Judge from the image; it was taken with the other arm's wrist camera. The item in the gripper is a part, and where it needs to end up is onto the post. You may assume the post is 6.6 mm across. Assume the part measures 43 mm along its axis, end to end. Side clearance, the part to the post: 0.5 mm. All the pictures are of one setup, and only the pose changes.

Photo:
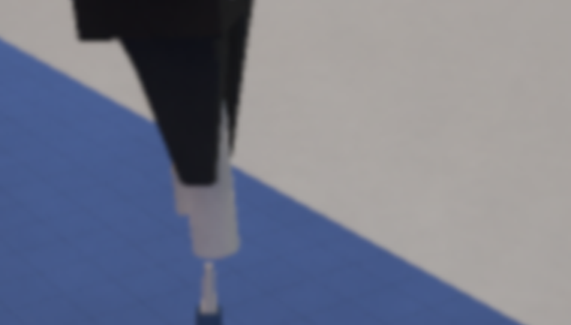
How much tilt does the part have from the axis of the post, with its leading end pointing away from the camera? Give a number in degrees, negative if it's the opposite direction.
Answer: 0
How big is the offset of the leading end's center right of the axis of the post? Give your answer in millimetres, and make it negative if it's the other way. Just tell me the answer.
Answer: 1.5
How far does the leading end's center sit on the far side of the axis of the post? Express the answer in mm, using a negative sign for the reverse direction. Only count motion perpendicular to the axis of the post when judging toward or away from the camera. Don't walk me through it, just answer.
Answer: -0.4
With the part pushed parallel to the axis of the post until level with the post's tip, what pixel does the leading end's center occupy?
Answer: [216, 265]

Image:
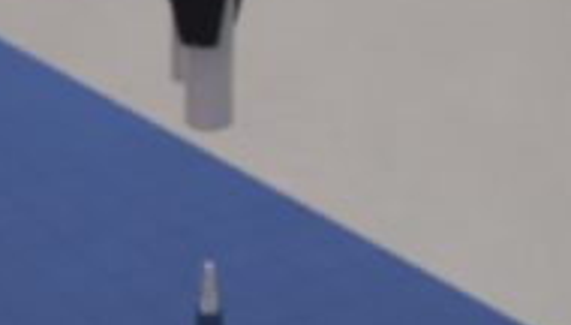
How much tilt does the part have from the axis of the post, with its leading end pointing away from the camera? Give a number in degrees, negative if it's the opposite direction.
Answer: 0
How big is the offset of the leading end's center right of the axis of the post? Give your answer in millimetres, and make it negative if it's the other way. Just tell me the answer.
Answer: 0.0
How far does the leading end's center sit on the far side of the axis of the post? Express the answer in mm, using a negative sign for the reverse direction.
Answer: 0.0
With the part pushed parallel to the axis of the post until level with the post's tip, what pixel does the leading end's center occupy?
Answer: [209, 265]

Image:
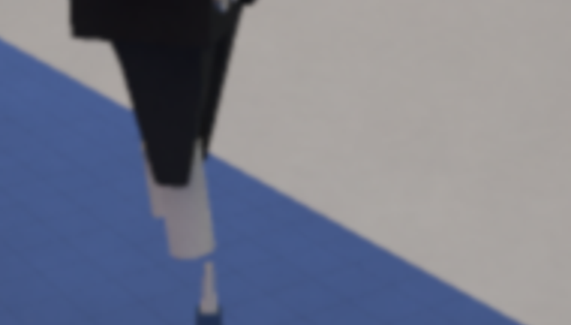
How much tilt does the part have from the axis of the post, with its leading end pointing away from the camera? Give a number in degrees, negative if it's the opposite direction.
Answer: -4
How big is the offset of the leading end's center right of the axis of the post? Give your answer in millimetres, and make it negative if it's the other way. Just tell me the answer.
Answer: -3.5
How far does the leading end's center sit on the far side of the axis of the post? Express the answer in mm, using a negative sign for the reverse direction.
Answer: 5.3
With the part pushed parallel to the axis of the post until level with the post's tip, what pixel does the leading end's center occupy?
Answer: [192, 253]

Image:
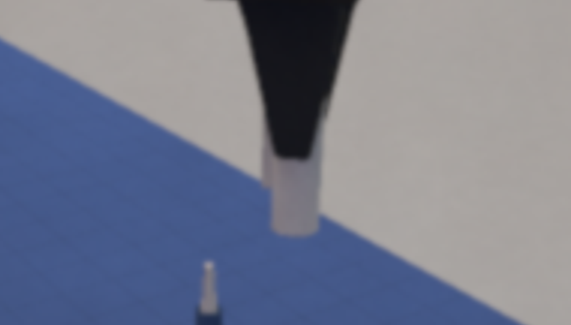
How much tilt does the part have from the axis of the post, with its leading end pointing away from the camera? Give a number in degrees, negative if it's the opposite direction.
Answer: -3
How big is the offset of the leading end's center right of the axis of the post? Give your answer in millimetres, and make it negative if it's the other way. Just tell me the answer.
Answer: 17.8
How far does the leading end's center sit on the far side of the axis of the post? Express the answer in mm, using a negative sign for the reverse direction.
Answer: -3.6
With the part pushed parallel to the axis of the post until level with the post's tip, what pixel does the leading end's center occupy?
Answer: [293, 274]

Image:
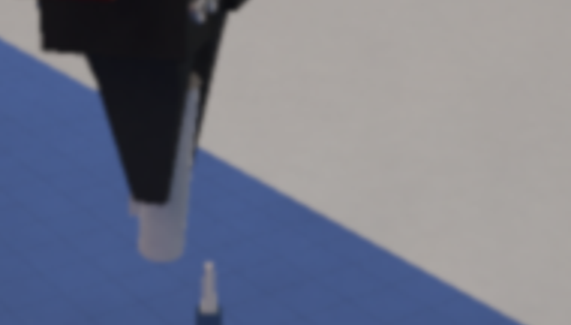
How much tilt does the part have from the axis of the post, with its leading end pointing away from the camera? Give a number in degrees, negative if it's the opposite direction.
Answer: 14
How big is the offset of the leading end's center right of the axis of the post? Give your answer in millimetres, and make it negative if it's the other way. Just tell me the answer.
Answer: -10.3
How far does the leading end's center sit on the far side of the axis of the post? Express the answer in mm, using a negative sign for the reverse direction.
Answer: 5.6
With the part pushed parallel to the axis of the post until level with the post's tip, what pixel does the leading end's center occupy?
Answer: [161, 253]

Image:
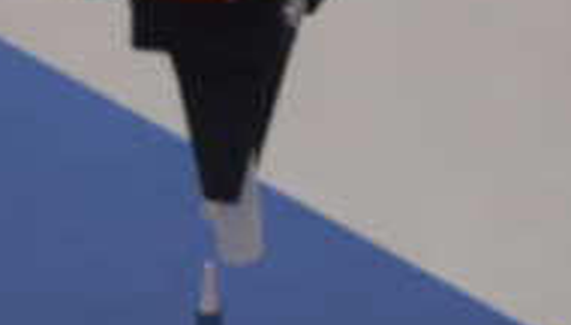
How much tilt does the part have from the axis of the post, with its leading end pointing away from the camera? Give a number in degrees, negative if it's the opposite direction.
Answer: 9
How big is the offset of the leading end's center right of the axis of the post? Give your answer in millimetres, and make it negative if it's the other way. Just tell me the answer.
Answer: 6.7
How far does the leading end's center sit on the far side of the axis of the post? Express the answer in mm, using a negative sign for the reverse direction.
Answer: 4.2
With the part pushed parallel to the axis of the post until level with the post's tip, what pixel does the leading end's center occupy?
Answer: [240, 256]

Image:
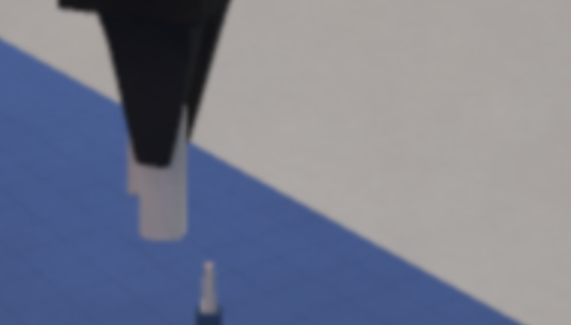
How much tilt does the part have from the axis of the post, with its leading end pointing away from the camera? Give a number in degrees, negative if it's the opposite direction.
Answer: -4
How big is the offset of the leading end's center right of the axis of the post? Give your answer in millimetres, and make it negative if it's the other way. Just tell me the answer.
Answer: -9.8
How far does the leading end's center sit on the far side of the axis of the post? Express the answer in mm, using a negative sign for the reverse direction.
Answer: 3.9
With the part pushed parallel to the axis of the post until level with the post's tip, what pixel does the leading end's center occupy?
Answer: [163, 257]

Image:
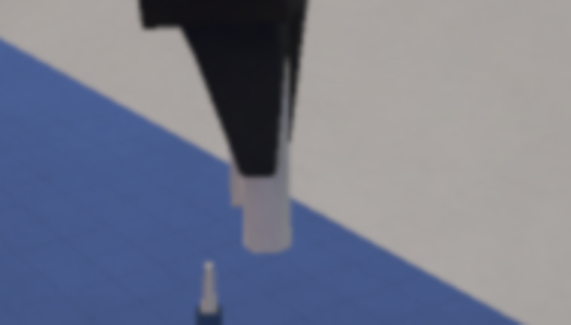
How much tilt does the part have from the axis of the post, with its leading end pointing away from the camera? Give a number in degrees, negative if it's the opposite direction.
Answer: -4
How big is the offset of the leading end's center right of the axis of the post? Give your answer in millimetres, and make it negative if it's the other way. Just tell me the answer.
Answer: 12.3
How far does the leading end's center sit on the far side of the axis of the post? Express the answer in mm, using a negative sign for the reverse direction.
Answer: -2.5
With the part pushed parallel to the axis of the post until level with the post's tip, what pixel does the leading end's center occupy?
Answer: [267, 271]
